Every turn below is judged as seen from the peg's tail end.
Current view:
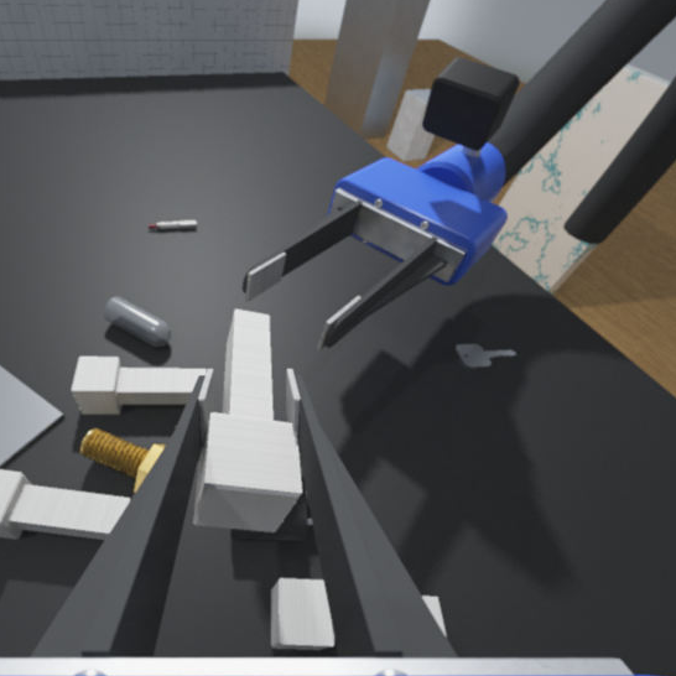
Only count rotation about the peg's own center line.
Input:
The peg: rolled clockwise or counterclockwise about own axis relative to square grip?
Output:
Clockwise
